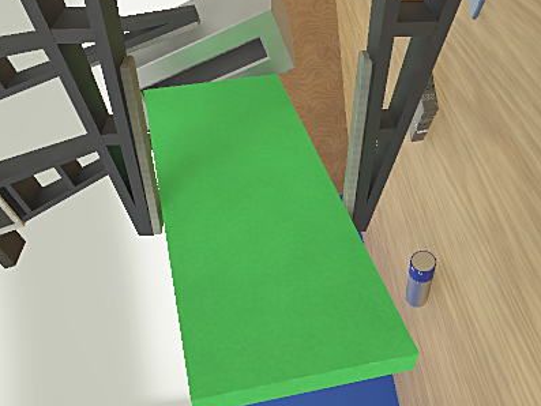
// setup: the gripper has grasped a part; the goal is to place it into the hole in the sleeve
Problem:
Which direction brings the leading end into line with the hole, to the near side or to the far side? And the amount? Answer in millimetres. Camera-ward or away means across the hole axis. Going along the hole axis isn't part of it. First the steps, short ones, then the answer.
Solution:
Leading end at [211, 89], hole at [202, 74]
Gap along the axis ≈ 6.9 mm
Pushed straight in, it lands at [213, 78]
Its miss has a component of 1.9 px to the far side
Scale that way ≈ 3.21 px/mm
Offset = 1.9 / 3.21 = 0.6 mm
Answer: Near side, 0.6 mm

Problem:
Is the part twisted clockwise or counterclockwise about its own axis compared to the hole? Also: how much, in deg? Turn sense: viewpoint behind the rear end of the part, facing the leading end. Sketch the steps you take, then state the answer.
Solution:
Across its leading end, its midline runs from [144, 97] to [276, 81]
Matched to the hole, that would run from [154, 119] to [271, 57]
So it's rolled about 23° clockwise
Answer: Clockwise, 23°

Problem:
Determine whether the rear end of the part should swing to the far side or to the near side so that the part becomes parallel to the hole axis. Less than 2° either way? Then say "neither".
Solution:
neither

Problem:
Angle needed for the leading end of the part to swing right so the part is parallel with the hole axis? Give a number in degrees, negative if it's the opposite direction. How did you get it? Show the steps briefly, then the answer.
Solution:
Leading end at [211, 89]
50 mm back along its center line: [247, 198]
If it were straight, that would be at [199, 193]
The difference has a component of 48.7 px right
At about 4.49 px/mm, that's 48.7 / 4.49 = 10.8 mm
Its rear end leans asin(10.8 / 50) = 12° that way, so its leading end points left
Answer: 12

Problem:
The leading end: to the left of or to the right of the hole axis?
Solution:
Right

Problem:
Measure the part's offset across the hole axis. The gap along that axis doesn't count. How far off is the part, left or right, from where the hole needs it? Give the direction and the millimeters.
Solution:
3.3 mm right
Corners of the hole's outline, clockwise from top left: [139, 91], [259, 38], [268, 57], [150, 108]
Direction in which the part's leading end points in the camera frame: [-0.22, -0.71, 0.67]
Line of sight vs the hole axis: 25°
